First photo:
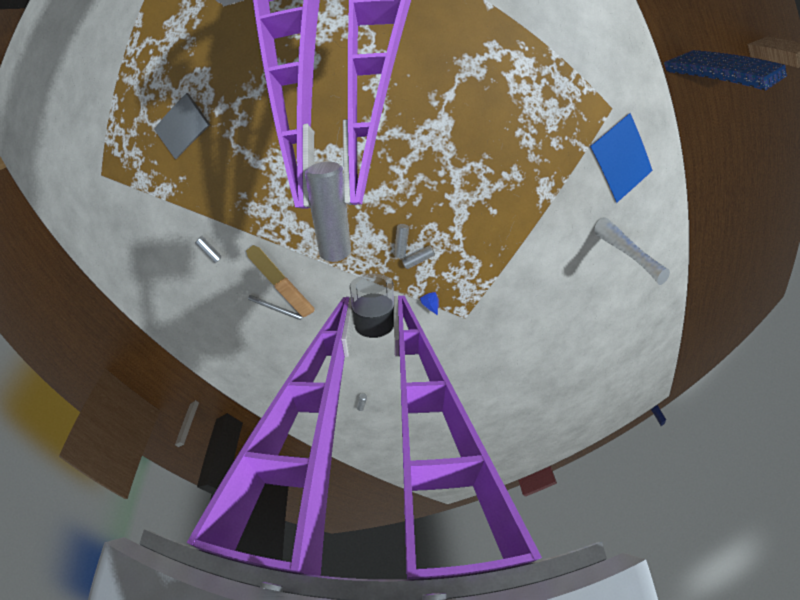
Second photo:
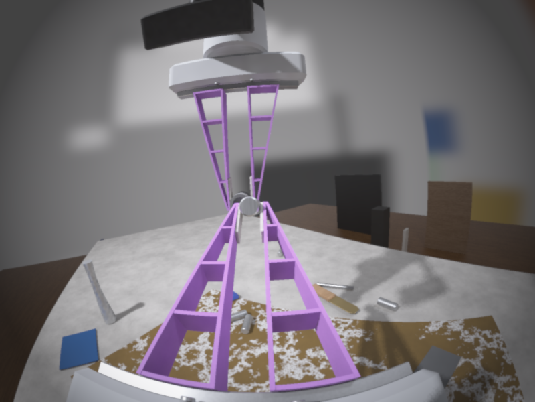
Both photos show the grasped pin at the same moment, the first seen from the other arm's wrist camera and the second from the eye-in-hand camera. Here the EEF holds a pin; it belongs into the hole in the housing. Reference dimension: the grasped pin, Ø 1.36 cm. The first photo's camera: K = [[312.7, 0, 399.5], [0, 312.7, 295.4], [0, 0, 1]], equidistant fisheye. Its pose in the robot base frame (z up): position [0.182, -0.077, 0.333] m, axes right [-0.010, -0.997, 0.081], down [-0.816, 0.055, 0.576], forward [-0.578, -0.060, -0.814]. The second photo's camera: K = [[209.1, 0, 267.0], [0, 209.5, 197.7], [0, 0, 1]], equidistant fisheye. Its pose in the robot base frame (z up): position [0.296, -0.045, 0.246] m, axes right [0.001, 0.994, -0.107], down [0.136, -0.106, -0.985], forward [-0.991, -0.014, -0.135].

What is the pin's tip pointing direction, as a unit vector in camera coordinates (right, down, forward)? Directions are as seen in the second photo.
[0.03, 0.05, 1.00]

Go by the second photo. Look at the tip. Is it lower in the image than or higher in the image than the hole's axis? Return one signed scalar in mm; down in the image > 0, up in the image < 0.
-0.7

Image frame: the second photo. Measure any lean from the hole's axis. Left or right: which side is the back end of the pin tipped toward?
Left

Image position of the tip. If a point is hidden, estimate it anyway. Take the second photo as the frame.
(254, 207)

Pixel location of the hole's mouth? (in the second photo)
(240, 204)

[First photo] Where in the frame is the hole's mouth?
(371, 284)

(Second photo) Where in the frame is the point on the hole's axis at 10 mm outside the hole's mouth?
(238, 206)

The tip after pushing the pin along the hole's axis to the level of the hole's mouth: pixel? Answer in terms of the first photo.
(339, 285)

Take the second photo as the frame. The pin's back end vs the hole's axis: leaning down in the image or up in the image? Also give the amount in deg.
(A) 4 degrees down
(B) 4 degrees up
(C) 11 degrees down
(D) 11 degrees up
D

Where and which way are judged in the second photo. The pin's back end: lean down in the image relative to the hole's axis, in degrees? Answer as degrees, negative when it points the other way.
-11

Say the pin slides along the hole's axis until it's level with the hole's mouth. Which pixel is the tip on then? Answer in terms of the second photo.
(255, 203)

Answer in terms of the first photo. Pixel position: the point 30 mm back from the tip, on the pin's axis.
(326, 188)

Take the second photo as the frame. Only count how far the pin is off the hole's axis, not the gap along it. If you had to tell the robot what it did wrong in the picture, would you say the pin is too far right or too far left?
I'd say it's too far right.

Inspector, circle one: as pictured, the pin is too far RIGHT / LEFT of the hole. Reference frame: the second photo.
Right

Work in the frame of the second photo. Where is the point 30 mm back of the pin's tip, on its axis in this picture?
(250, 206)

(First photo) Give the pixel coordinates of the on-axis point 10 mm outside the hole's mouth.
(370, 265)

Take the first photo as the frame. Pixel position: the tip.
(335, 253)
